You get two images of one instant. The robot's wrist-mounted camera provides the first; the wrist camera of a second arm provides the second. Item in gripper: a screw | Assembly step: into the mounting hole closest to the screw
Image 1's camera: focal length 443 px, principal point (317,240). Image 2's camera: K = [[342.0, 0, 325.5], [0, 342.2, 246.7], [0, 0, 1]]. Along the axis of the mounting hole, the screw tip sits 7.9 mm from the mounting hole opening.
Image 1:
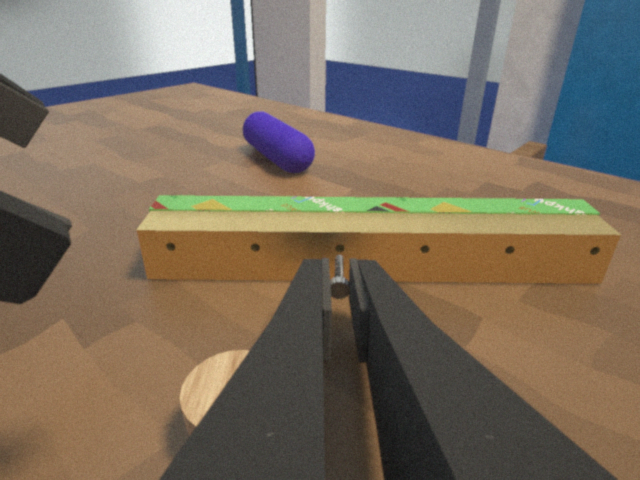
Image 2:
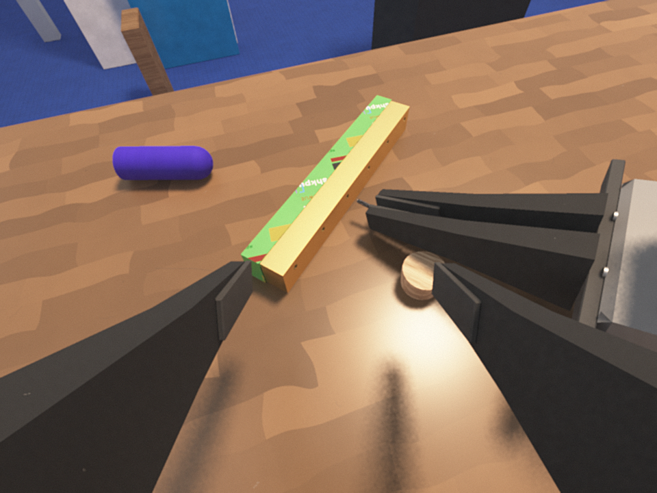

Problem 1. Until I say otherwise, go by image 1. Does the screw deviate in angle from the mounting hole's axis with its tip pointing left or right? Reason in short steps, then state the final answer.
Tip at (339,258)
10 mm back along its center line: (339,275)
If it were straight, that would be at (340,274)
The difference has a component of 1.2 px left
At about 3.04 px/mm, that's 1.2 / 3.04 = 0.4 mm
Its back end leans asin(0.4 / 10) = 2° that way, so its tip points right
Final answer: Right

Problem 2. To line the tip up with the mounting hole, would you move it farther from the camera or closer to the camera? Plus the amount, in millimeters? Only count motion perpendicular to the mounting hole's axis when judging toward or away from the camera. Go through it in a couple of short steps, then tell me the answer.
Image 1: tip at (339,258), mounting hole at (340,248)
Image 2: tip at (357,200), mounting hole at (347,196)
Let g be the gap along the axis, d the offset away from image 1's camera, and s the offset to the right in image 1
s ≈ -0.5 mm
In image 1 it looks 3.4 mm out along the axis: 0.51 g + 0.86 d = 3.4
In image 2 it looks 7.2 mm out along the axis: 0.95 g + 0.26 d + 0.18 s = 7.2
Solving: g = 7.9 mm, d = -0.7 mm
Final answer: Farther, 0.7 mm
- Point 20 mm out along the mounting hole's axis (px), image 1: (342,279)
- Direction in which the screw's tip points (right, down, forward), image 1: [0.04, -0.53, 0.85]
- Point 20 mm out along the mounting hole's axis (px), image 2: (374,207)
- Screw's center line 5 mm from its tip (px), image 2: (364,203)
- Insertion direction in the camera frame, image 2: [-0.86, -0.41, 0.31]
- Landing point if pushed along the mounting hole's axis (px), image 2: (347,196)
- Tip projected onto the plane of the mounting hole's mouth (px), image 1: (338,246)
